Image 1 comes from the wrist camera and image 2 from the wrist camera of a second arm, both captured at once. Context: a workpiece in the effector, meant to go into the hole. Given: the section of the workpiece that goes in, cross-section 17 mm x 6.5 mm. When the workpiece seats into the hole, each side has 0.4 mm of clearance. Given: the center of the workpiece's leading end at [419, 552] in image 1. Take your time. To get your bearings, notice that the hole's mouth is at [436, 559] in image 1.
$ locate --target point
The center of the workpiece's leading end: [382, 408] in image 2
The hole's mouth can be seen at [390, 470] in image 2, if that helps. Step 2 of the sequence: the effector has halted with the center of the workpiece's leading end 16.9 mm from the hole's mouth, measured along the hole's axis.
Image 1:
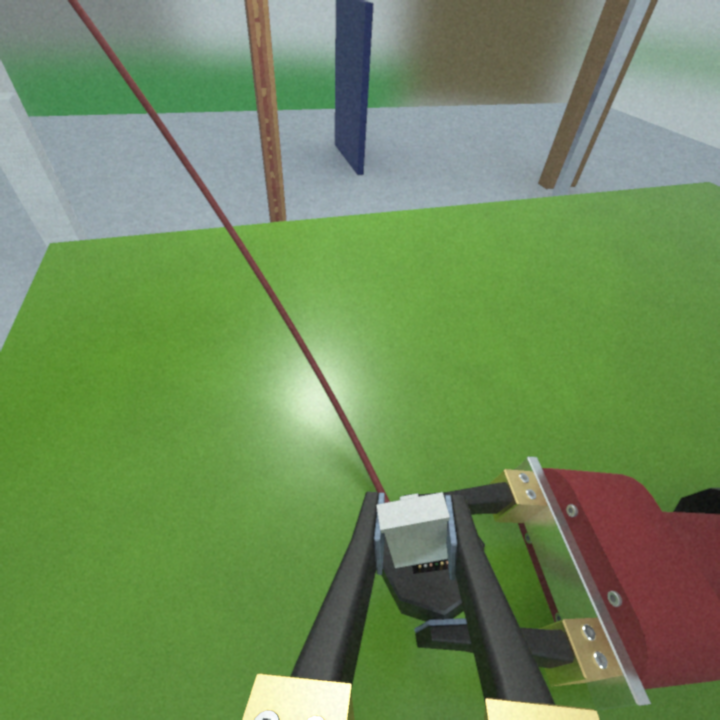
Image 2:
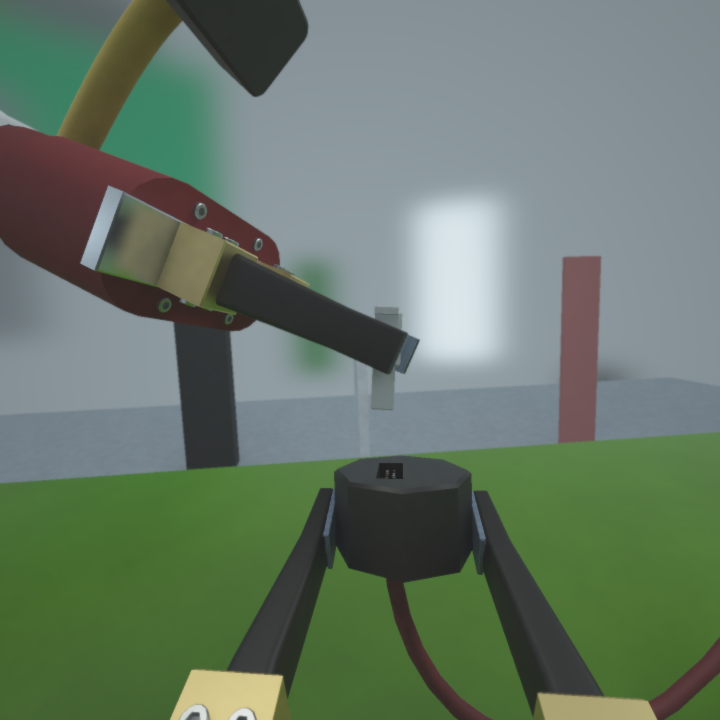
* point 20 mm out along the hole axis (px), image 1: [438, 539]
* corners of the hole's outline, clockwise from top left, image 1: [409, 552], [458, 545], [463, 567], [413, 574]
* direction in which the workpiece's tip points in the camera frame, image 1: [0.18, 0.72, 0.67]
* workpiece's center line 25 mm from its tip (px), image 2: [386, 327]
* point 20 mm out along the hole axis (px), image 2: [388, 400]
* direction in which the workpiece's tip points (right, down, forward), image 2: [-0.05, 0.99, -0.10]
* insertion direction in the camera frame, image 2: [0.02, 1.00, -0.04]
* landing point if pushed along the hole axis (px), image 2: [383, 464]
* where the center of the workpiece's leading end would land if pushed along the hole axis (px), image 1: [419, 568]
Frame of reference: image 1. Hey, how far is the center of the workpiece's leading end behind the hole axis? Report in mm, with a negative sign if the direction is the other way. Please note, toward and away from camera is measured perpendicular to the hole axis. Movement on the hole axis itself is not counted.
-4.0
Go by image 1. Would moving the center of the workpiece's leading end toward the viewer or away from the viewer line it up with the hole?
away
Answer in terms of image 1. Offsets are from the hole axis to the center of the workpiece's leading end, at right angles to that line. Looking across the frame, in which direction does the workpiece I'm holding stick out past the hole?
To the left.
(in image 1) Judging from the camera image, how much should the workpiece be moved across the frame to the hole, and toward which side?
5.6 mm toward the right
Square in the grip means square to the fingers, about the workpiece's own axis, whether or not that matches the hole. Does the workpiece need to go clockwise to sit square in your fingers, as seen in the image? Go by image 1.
Yes
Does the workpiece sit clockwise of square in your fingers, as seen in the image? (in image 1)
No
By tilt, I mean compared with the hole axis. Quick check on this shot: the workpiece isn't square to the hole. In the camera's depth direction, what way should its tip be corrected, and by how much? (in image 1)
Away from the camera, 2°
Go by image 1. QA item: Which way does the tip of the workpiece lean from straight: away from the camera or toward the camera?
The tip leans 2° toward the camera.
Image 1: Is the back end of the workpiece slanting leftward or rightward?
It slants leftward.
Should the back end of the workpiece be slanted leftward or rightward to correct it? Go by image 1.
It should be slanted rightward.
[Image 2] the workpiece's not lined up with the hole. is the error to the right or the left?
to the left
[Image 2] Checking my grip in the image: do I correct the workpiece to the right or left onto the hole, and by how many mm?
Right, 1.9 mm
